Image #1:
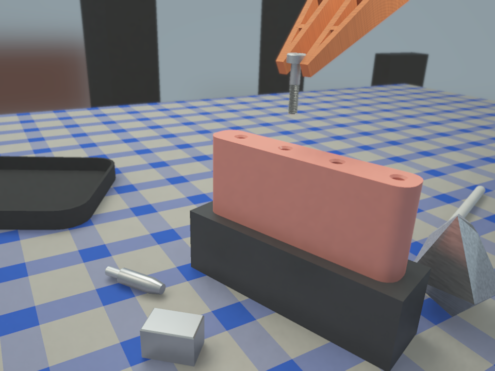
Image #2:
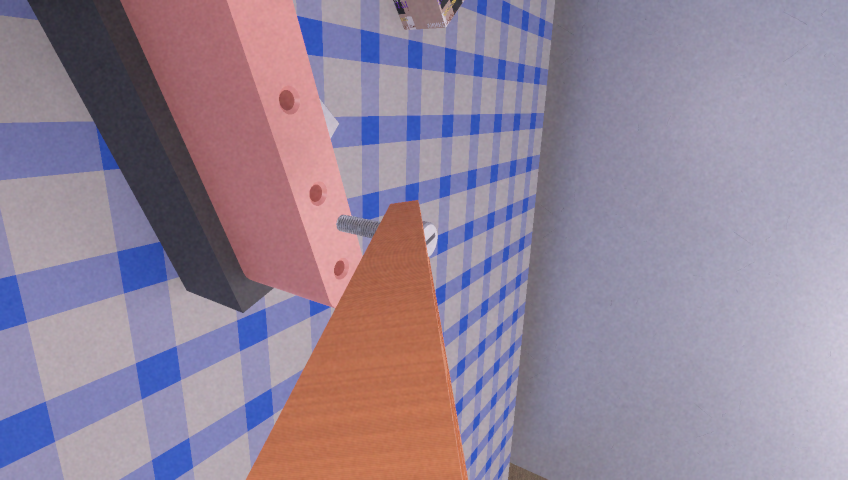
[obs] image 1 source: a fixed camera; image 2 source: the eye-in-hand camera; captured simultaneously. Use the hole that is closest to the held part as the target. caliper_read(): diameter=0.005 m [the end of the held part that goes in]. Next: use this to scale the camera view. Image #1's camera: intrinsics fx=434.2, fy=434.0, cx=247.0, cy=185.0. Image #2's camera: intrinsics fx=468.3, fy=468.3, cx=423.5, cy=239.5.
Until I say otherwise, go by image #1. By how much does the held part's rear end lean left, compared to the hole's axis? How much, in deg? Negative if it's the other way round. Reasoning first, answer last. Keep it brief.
Leading end at (292, 113)
20 mm back along its center line: (295, 72)
If it were straight, that would be at (295, 72)
The difference has a component of 0.0 px right
At about 2.07 px/mm, that's 0.0 / 2.07 = 0.0 mm
Its rear end leans asin(0.0 / 20) = 0° that way
So: 0

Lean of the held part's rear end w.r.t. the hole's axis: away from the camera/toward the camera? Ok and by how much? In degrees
0°

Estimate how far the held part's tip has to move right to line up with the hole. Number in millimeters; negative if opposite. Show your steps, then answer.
Leading end at (292, 113), hole at (285, 148)
Gap along the axis ≈ 15.7 mm
Pushed straight in, it lands at (290, 143)
Its miss has a component of 4.6 px right
Scale that way ≈ 1.98 px/mm
Offset = 4.6 / 1.98 = 2.3 mm
So: -2.3

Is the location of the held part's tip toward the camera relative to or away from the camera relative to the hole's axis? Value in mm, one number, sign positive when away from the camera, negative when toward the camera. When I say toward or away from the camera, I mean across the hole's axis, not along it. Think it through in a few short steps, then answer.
Image #1: leading end at (292, 113), hole at (285, 148)
Image #2: leading end at (341, 222), hole at (318, 193)
Let g be the gap along the axis, d the offset away from image #1's camera, and s the offset to the right in image #1
s ≈ 2.3 mm
In image #1 it looks 17.4 mm out along the axis: 0.96 g + 0.29 d = 17.4
In image #2 it looks 7.0 mm across the axis (down is positive): 0.93 d - 0.37 s = 7.0
Solving: g = 15.6 mm, d = 8.4 mm
So: 8.4
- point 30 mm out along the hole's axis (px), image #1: (289, 87)
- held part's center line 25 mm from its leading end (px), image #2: (415, 238)
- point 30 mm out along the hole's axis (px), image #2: (397, 207)
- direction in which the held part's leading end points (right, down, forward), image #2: [-0.84, -0.18, 0.51]
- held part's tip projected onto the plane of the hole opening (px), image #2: (302, 214)

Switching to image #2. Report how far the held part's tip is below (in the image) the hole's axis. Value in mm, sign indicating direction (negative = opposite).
7.1
